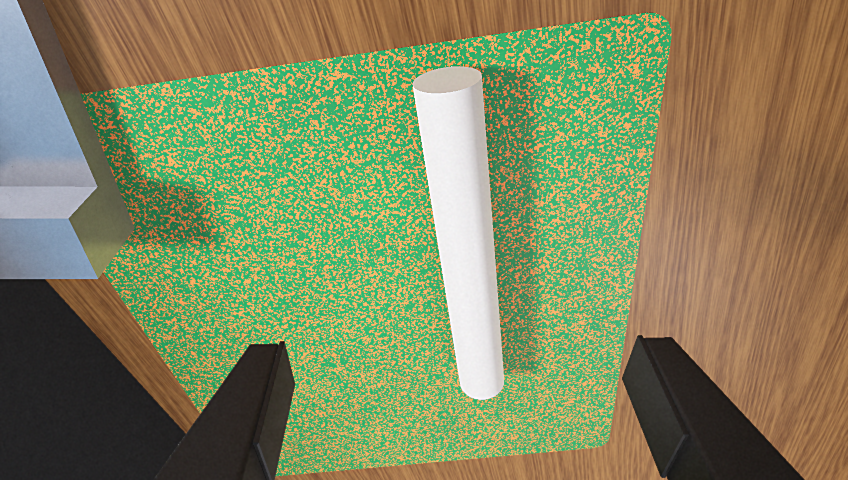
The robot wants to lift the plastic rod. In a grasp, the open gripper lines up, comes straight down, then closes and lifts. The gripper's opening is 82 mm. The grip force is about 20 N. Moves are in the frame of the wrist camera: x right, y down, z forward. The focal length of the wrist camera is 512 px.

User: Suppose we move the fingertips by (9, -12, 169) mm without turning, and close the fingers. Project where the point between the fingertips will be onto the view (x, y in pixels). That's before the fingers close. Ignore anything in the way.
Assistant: (455, 268)

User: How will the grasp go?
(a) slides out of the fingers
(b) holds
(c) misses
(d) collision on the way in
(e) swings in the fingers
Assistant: b

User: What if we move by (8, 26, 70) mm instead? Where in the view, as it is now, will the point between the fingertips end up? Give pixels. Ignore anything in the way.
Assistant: (467, 384)

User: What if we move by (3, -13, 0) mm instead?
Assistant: (470, 306)

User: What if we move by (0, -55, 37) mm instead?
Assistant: (452, 157)

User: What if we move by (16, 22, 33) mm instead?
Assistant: (506, 407)

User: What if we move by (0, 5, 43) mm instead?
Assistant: (451, 343)

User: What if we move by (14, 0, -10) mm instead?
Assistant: (528, 370)

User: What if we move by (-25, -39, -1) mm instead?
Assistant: (354, 197)
